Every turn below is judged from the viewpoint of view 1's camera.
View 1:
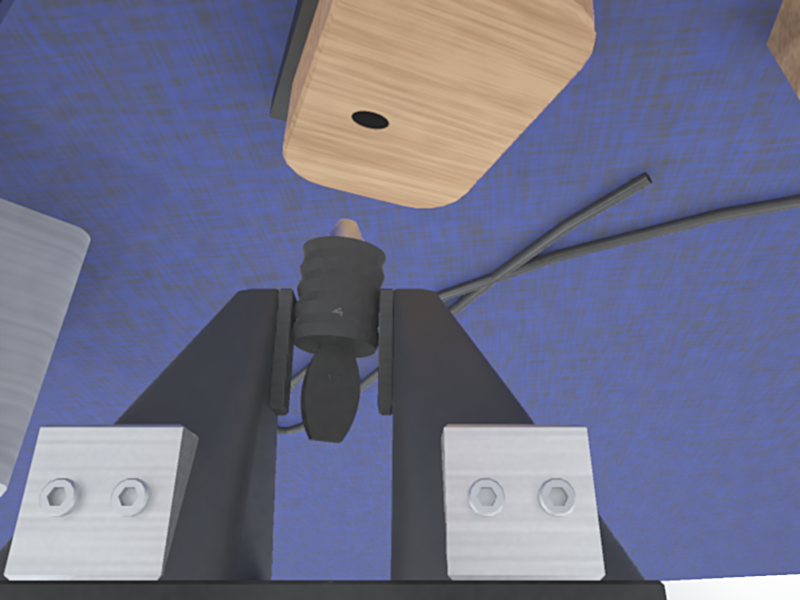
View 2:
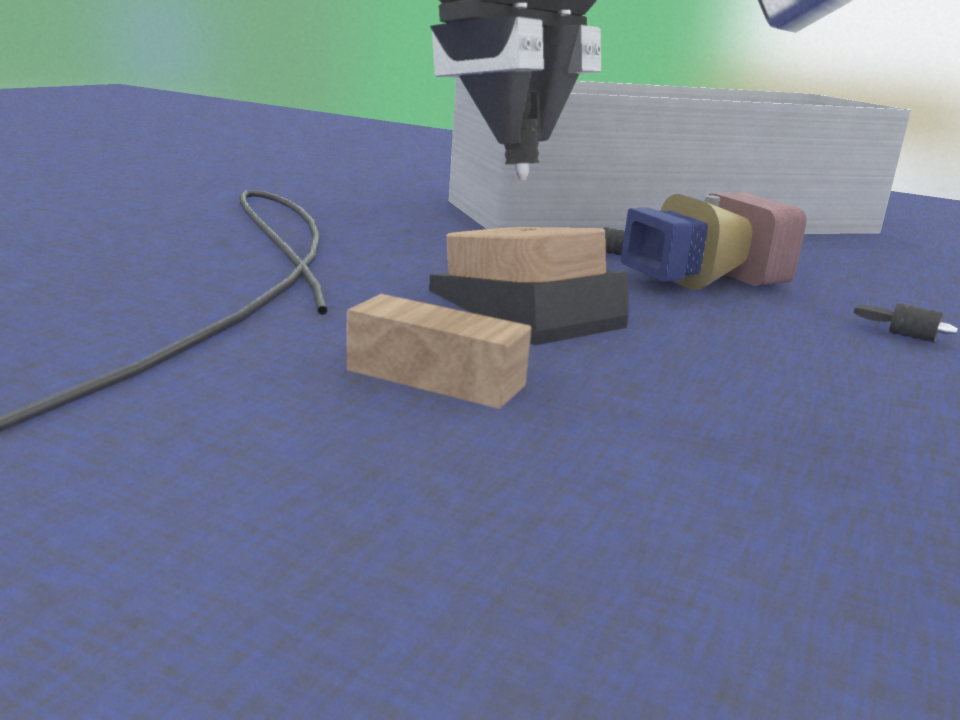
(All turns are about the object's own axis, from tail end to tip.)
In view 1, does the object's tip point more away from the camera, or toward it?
away

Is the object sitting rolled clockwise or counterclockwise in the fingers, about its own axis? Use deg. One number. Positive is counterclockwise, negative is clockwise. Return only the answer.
-20
